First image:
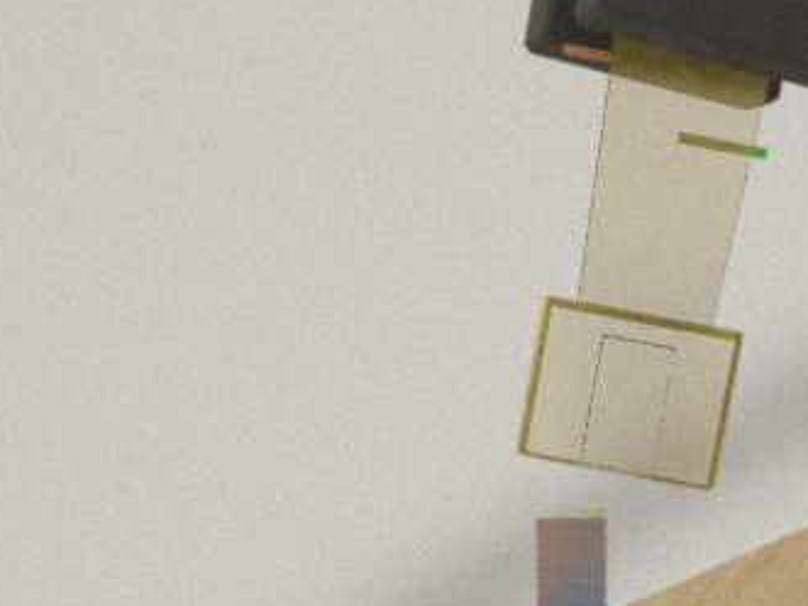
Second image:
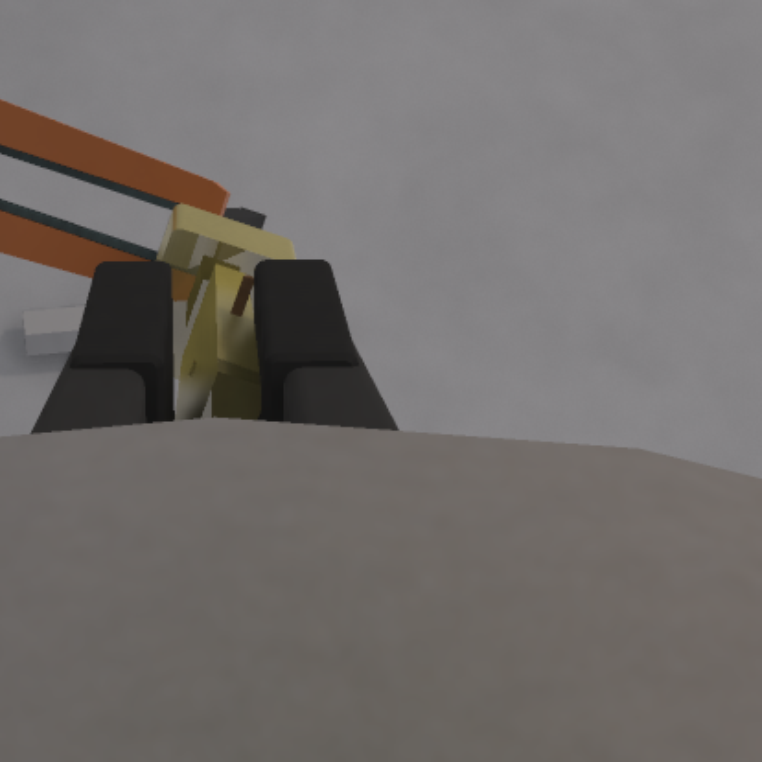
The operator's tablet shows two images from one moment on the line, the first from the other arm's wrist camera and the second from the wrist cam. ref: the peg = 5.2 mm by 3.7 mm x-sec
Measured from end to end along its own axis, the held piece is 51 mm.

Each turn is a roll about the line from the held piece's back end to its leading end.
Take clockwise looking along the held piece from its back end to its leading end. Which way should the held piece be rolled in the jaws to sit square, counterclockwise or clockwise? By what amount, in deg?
19° counterclockwise
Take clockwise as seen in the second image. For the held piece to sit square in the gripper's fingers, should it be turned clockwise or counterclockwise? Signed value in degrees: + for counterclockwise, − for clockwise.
19
